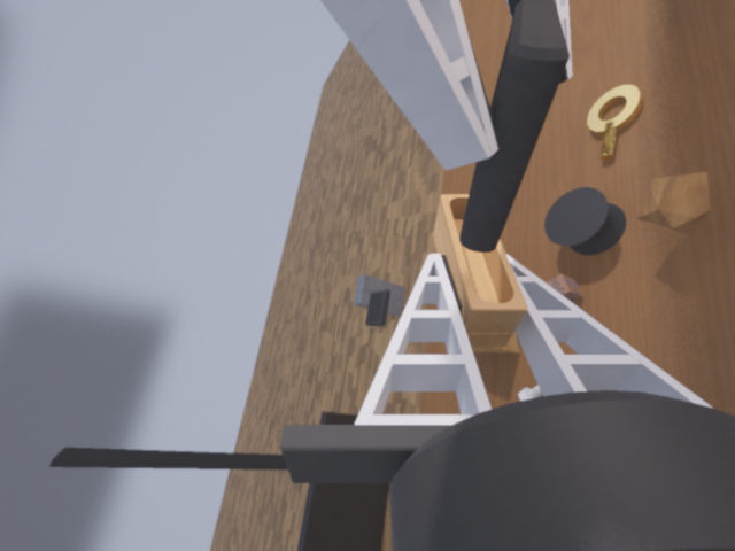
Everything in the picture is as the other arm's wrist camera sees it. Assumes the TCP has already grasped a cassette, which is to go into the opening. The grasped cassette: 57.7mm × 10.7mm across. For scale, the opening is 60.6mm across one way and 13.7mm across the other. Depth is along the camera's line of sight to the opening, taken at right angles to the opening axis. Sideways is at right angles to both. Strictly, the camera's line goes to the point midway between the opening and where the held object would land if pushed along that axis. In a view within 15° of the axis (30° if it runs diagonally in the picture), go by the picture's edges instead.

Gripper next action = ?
Turn the cassette 19° counterclockwise, as seen from its tail end. Shift the cassette 2.3 mm right and 4.3 mm away from the camera. Then push it straight in.
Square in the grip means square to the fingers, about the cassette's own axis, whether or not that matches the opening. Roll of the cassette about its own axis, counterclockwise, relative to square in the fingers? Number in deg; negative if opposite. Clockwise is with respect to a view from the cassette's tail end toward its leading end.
18
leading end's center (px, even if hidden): (484, 199)
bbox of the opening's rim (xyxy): [447, 197, 518, 303]
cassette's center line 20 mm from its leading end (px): (501, 141)
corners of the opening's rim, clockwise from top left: (447, 197), (477, 197), (518, 303), (477, 303)
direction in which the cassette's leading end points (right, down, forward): [0.01, 0.68, 0.73]
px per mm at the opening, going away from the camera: 1.6
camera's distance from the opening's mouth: 13.8 cm
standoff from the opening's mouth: 22.2 mm
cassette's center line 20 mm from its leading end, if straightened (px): (502, 141)
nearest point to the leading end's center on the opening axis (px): (493, 194)
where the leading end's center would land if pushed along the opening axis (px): (469, 247)
